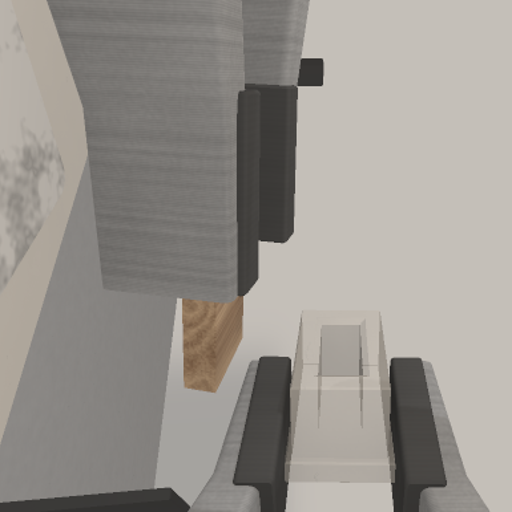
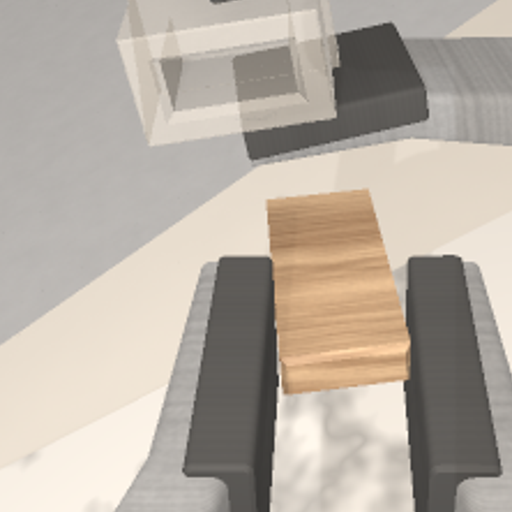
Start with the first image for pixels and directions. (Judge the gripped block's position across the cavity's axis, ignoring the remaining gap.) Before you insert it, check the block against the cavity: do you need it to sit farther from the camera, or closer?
Farther

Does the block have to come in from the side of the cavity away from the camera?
No

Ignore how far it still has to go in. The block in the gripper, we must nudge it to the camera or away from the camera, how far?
Away from the camera, 6 mm.

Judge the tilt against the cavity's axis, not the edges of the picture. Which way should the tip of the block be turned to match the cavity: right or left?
Right

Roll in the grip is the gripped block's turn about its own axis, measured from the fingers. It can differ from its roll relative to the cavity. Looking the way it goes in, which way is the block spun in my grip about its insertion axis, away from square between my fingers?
Counterclockwise

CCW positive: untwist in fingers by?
-2°

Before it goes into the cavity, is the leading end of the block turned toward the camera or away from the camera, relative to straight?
away

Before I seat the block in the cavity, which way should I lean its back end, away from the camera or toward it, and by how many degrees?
Away from the camera, by 5 degrees.

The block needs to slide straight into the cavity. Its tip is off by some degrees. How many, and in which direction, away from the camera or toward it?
5 degrees, away from the camera.

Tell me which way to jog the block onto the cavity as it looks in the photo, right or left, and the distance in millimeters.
Right, 29 millimeters

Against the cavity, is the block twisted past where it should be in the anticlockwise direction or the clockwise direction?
clockwise

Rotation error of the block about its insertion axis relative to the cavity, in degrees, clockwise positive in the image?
+6

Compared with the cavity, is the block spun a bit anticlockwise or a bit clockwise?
clockwise
